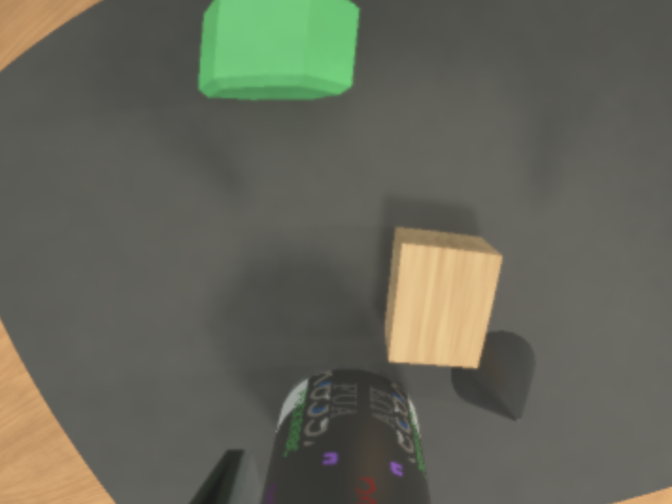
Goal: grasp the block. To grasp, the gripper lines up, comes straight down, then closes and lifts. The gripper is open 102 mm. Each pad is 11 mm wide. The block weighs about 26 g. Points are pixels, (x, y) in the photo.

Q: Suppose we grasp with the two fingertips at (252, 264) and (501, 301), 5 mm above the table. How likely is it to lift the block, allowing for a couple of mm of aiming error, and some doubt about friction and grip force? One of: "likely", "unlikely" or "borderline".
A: likely
